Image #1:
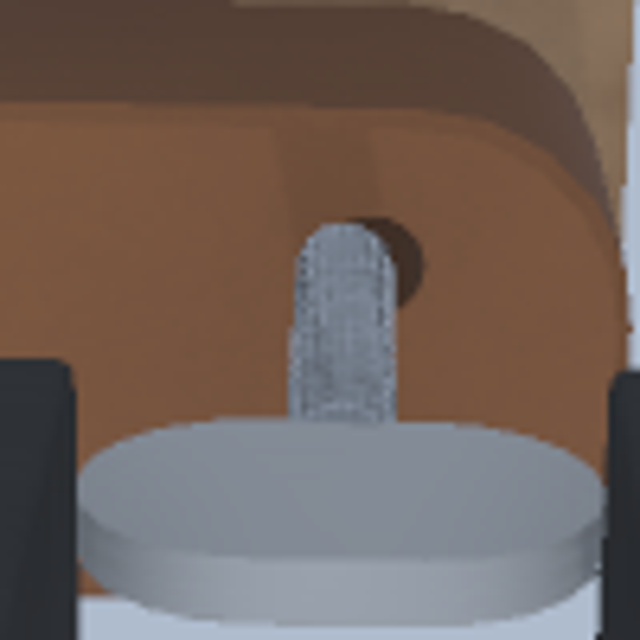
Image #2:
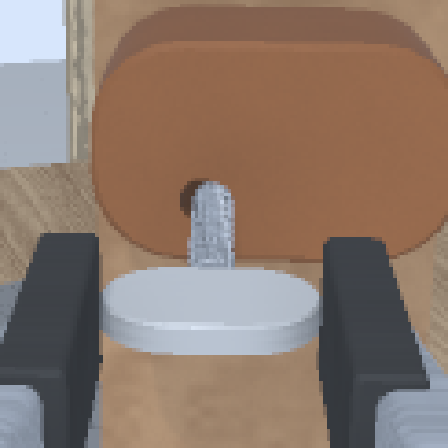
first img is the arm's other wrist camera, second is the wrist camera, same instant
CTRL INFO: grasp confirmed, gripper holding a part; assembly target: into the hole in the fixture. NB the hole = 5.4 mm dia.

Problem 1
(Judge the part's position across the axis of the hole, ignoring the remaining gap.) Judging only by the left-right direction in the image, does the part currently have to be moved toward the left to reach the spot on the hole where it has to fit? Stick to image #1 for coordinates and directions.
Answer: No
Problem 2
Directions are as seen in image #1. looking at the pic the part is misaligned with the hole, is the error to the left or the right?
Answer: to the left
